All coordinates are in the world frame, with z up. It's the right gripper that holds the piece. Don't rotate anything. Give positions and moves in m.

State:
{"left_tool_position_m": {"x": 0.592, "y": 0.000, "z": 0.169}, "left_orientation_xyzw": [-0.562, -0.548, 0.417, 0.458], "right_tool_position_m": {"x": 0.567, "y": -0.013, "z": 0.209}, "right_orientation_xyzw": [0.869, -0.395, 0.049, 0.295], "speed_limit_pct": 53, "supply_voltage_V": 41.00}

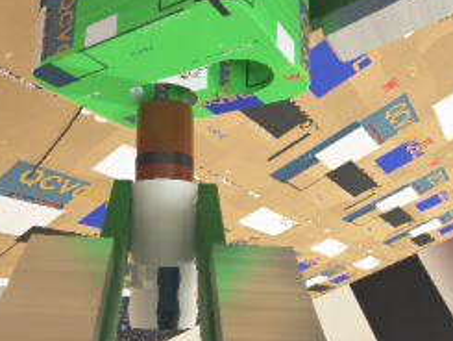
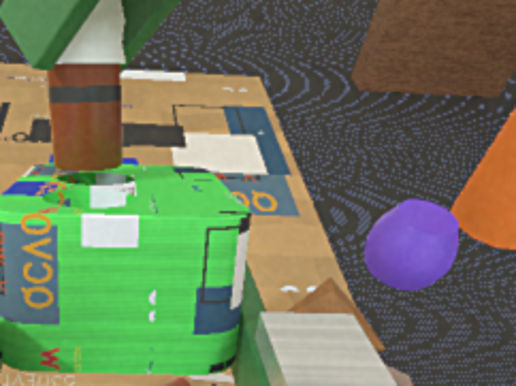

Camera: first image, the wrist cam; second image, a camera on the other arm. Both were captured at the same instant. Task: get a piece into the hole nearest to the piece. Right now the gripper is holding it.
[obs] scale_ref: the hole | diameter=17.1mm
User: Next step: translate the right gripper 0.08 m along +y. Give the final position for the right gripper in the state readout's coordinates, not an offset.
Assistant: {"x": 0.567, "y": 0.067, "z": 0.209}
